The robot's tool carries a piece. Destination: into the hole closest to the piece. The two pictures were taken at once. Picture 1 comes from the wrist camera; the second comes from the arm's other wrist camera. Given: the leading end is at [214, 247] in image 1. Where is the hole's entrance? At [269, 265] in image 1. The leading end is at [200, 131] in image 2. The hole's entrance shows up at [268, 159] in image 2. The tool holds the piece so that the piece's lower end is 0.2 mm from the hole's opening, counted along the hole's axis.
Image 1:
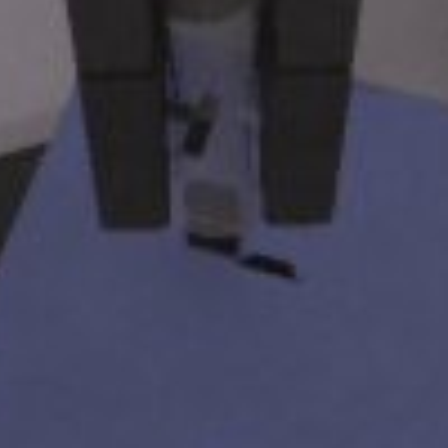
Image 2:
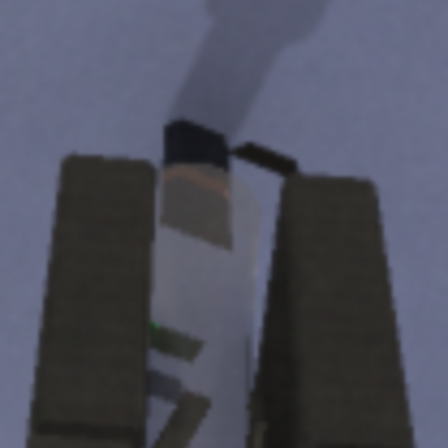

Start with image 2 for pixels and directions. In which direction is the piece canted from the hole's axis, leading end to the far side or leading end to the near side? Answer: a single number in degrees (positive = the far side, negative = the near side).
0

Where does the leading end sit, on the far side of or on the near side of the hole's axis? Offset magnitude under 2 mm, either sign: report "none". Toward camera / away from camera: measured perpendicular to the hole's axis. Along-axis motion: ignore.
Near side

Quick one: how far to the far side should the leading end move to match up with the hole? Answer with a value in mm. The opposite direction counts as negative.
2.9

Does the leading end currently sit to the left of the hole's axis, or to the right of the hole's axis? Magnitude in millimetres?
Left, 5.4 mm

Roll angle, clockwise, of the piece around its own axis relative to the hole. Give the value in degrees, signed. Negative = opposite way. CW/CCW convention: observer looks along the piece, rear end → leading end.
0

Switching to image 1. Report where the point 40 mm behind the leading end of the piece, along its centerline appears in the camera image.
[211, 35]

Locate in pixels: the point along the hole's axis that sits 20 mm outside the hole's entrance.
[275, 174]

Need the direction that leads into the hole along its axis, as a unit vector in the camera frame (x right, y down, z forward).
[0.00, 0.50, 0.86]

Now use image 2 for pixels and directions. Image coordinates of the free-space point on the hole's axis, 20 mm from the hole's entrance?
[277, 322]

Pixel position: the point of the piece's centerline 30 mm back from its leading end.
[198, 390]

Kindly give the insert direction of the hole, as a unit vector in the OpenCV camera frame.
[0.00, -0.37, 0.93]

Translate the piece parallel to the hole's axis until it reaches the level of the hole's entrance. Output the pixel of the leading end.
[200, 130]

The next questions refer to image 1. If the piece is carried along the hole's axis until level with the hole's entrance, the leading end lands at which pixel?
[214, 248]

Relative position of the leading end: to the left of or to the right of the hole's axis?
Left

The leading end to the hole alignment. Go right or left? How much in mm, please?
Right, 5.8 mm
